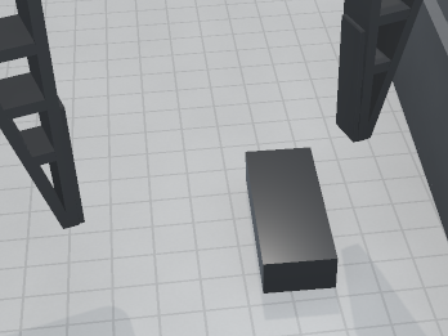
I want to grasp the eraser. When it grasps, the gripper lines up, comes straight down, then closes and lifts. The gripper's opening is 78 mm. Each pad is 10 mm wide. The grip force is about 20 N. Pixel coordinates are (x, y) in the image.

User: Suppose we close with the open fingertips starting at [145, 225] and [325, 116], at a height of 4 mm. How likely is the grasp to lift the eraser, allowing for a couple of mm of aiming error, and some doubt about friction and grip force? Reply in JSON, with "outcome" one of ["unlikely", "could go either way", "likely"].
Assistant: {"outcome": "unlikely"}
